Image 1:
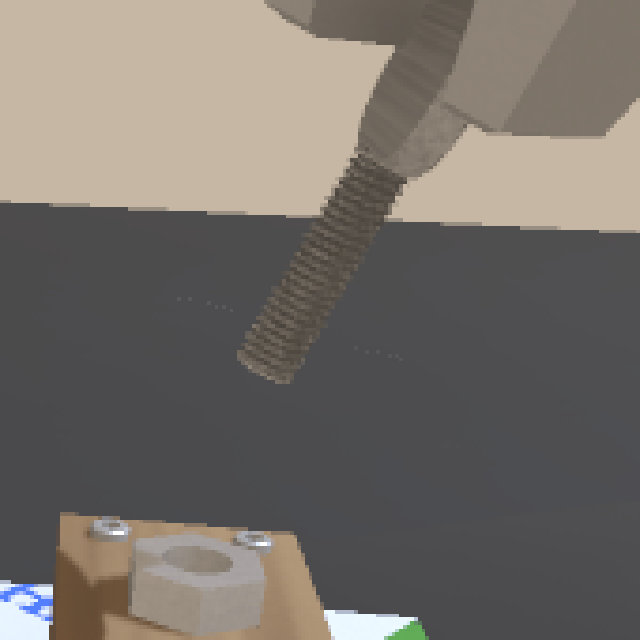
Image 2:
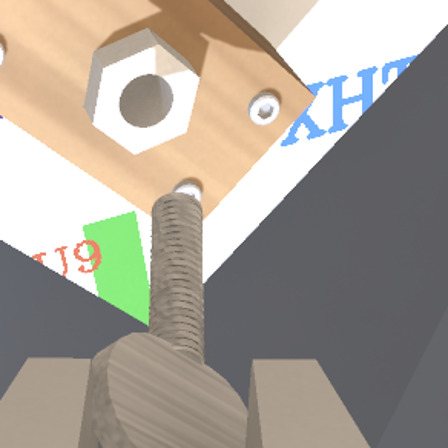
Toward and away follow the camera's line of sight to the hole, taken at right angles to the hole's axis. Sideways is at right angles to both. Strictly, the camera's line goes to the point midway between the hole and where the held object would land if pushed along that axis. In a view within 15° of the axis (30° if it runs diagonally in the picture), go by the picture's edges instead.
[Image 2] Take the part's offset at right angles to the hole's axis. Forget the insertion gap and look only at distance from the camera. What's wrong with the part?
Too far from the camera.

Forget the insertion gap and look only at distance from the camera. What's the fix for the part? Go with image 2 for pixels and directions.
Move it toward the camera.

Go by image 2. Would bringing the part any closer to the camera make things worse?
No

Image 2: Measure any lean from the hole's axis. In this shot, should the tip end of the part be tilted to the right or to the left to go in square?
It should be tilted to the left.

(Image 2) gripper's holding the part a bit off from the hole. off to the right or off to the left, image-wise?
to the left

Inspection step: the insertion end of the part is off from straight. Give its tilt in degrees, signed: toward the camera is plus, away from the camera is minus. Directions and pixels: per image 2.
5°
